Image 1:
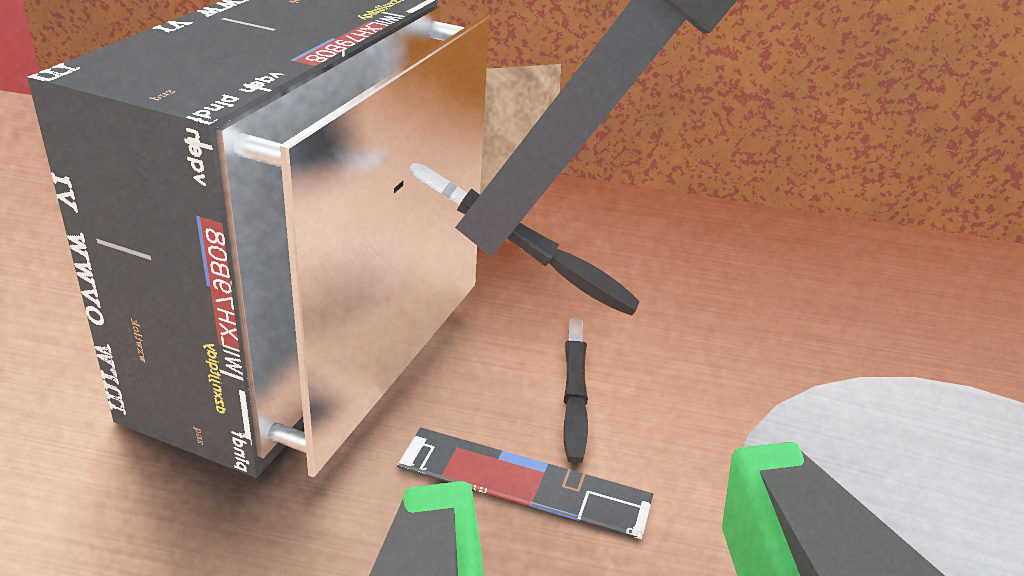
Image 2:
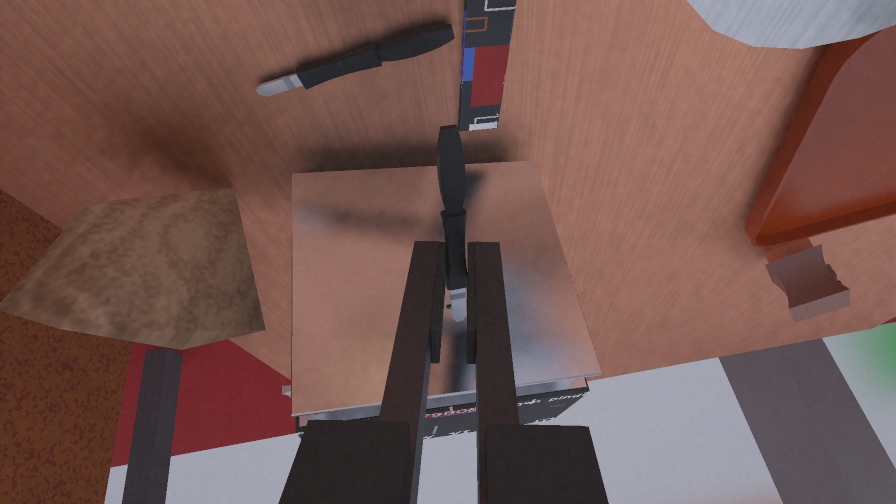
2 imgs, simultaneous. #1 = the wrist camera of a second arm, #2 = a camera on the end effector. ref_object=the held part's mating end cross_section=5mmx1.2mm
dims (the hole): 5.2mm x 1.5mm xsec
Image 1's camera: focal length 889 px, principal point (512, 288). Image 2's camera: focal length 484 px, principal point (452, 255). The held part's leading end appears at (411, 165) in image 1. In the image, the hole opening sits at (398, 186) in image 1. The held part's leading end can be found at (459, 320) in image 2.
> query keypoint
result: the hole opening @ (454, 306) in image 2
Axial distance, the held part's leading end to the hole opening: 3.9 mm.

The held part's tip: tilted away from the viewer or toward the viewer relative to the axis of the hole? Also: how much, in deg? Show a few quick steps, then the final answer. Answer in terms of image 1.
If it were straight, the held part would be seen about 65° from end-on
It's seen about 82° from end-on
Its rear end leans 82 - 65 = 17° away from the viewer, so its tip points toward the viewer
Final answer: 17 degrees toward

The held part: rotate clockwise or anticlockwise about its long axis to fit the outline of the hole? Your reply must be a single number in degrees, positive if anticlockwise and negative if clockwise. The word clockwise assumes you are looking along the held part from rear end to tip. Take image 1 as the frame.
-4

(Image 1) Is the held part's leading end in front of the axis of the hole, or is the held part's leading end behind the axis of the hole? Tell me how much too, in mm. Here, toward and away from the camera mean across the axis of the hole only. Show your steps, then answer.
Image 1: tip at (411, 165), hole at (398, 186)
Image 2: tip at (459, 320), hole at (454, 306)
Let g be the gap along the axis, d the offset away from image 1's camera, and s the offset downward in image 1
s ≈ -6.2 mm
In image 1 it looks 1.8 mm out along the axis: 0.91 g + 0.42 d + 0.01 s = 1.8
In image 2 it looks 3.0 mm across the axis (right is positive): -0.99 d + 0.14 s = 3.0
Solving: g = 3.8 mm, d = -3.9 mm
Final answer: 3.9 mm in front

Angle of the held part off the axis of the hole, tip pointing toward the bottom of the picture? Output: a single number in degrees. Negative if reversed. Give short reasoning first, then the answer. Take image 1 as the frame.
Tip at (411, 165)
50 mm back along its center line: (573, 268)
If it were straight, that would be at (593, 212)
The difference has a component of 60.5 px toward the bottom of the picture
At about 3.96 px/mm, that's 60.5 / 3.96 = 15.3 mm
Its rear end leans asin(15.3 / 50) = 18° that way, so its tip points toward the top of the picture
Final answer: -18

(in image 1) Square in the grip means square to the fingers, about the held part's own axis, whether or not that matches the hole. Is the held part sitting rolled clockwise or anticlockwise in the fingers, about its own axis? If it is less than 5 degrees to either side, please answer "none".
Anticlockwise

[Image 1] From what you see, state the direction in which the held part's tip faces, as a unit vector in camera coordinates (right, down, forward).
[-0.84, -0.54, -0.03]

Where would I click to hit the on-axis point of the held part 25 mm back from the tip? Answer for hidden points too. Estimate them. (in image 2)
(456, 263)

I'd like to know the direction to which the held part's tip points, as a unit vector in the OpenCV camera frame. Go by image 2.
[0.05, 0.80, 0.60]

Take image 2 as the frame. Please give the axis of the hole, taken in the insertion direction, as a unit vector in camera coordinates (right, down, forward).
[-0.10, 0.51, 0.86]

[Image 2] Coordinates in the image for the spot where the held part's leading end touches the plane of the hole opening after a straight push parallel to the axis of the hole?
(458, 325)

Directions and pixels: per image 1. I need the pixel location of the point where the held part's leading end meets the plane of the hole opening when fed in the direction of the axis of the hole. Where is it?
(398, 162)
